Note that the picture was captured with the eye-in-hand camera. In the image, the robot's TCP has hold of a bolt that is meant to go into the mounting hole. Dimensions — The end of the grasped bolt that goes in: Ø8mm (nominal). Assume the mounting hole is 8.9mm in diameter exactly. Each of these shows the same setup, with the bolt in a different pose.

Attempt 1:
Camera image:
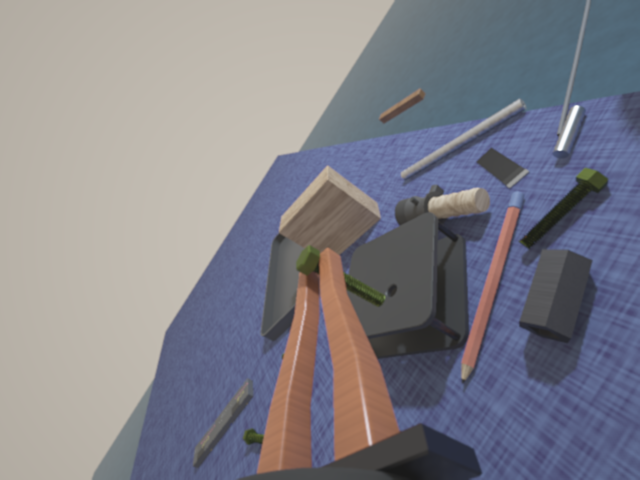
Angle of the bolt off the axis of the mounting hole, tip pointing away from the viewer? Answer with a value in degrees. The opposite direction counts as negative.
-6.0

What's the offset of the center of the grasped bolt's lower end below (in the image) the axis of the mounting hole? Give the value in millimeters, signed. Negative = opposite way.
8.5

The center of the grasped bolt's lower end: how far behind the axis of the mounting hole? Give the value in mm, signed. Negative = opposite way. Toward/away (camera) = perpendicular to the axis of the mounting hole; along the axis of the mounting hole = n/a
-32.5
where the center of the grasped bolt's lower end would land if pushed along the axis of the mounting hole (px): (414, 321)
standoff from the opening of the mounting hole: 27.3 mm

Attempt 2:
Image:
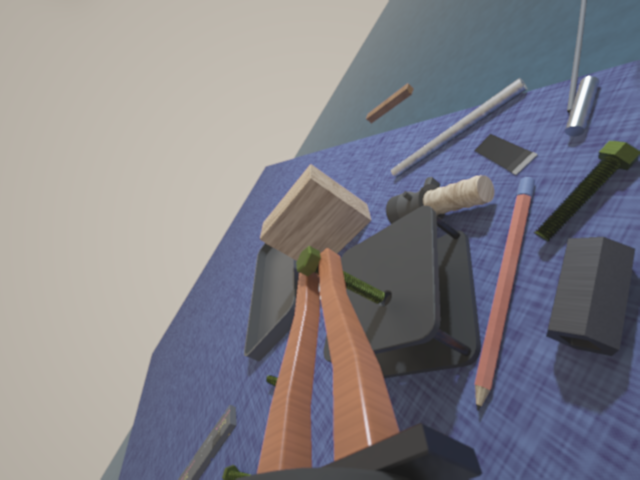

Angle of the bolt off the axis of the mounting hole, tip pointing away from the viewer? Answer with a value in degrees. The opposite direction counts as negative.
-1.9

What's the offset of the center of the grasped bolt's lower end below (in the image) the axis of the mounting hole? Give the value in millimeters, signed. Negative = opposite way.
1.3

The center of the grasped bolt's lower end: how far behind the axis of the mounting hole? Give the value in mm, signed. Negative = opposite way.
-2.1
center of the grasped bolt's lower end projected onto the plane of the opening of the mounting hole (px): (386, 301)
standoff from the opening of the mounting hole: 4.9 mm

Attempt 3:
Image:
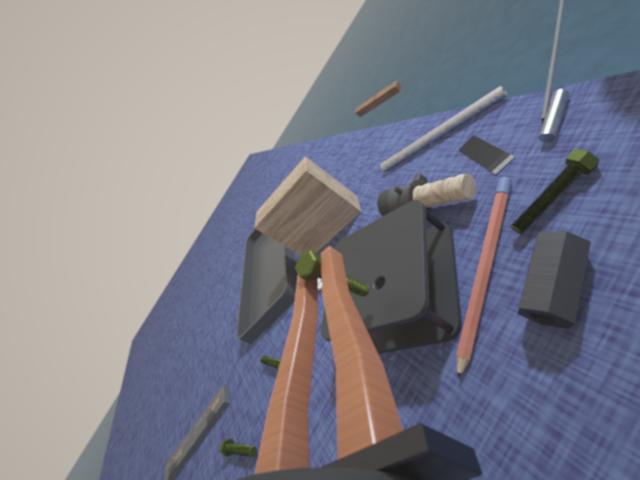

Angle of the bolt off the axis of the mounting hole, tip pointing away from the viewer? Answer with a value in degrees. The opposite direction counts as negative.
14.2

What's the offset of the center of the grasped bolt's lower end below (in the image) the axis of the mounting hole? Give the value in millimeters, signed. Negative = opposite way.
8.9

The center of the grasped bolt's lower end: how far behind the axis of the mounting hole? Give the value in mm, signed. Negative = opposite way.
-7.0
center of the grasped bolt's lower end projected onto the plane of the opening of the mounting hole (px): (377, 299)
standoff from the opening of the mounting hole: 11.9 mm

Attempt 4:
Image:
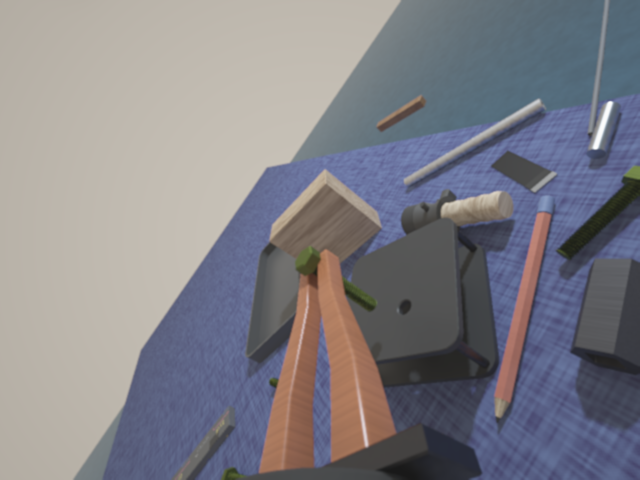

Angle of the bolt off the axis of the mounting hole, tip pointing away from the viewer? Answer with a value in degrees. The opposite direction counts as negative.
-0.9

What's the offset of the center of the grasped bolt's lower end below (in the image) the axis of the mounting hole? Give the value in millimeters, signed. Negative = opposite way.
9.5

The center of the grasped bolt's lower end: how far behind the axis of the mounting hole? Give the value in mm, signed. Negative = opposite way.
2.7
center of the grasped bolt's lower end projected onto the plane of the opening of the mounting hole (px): (392, 319)
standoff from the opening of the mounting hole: 16.7 mm

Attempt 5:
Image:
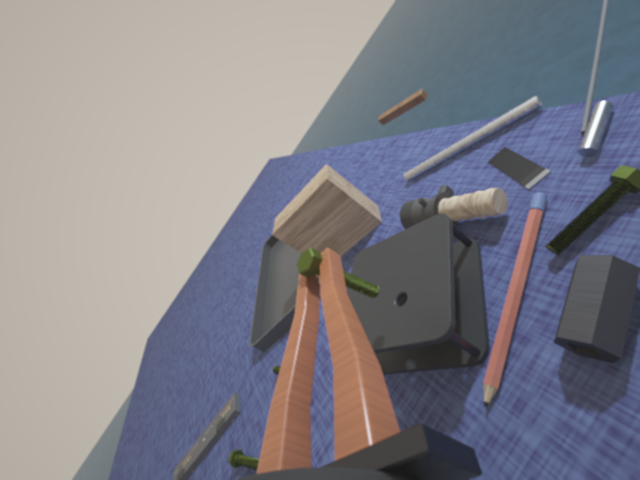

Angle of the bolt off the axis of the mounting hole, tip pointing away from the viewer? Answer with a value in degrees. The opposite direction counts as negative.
6.9

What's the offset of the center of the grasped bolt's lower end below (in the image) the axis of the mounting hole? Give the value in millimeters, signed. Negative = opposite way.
5.0

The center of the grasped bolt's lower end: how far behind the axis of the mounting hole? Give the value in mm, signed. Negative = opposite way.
-1.5
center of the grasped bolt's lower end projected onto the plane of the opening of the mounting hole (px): (397, 307)
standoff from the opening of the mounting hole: 19.5 mm

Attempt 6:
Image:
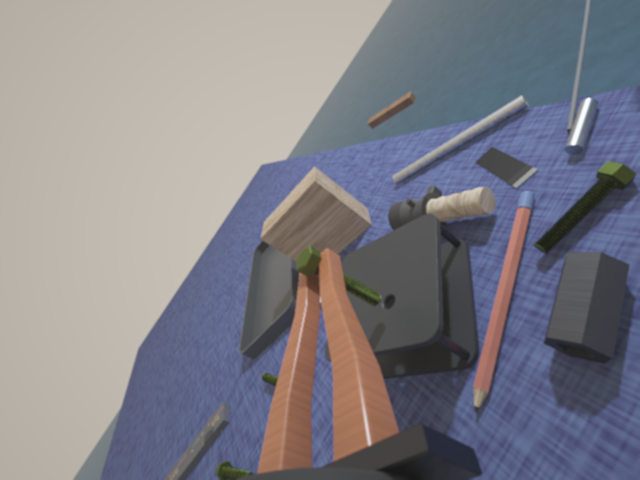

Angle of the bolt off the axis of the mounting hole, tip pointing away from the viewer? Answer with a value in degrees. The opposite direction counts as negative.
-1.3

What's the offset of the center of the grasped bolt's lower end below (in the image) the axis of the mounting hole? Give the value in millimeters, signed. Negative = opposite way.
2.9

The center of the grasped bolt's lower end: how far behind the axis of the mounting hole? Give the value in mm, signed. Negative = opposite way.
-4.5
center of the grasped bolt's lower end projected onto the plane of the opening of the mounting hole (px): (390, 308)
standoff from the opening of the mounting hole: 11.2 mm

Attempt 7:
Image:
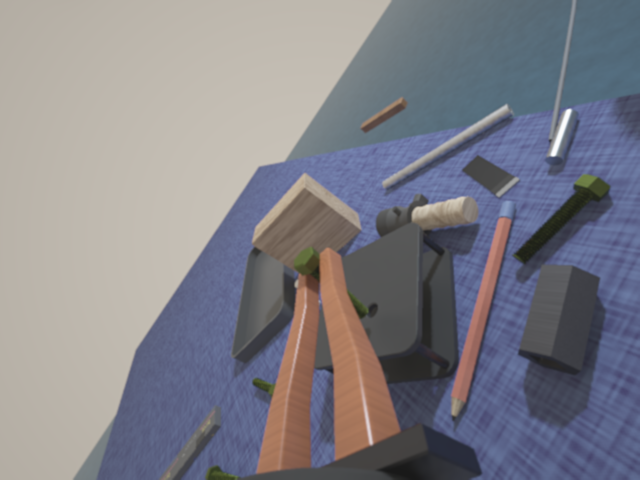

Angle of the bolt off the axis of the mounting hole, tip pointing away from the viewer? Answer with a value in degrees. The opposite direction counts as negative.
1.6

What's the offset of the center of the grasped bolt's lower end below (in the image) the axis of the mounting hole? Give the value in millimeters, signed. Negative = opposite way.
4.1

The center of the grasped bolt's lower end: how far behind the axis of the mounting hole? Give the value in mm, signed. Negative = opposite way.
-5.8
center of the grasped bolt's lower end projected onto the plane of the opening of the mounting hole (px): (373, 319)
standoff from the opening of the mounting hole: 8.5 mm

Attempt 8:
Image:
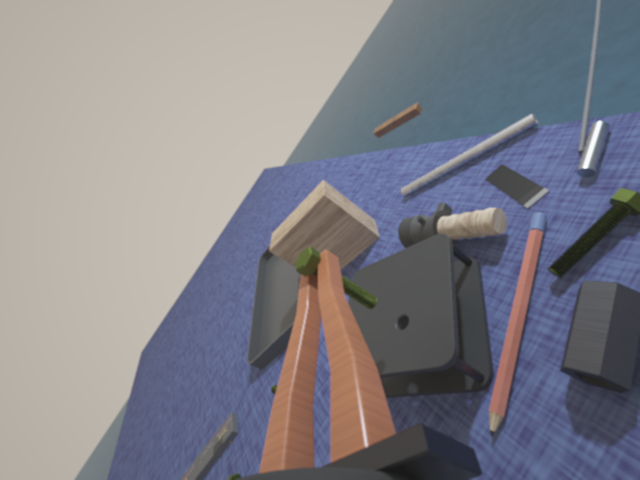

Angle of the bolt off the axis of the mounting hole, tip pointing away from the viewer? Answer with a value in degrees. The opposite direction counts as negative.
0.0

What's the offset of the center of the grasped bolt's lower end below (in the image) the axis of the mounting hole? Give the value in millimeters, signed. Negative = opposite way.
0.0

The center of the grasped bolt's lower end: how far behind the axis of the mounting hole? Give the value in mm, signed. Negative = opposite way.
0.0
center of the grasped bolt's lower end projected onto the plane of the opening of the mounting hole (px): (402, 322)
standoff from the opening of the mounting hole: 24.9 mm
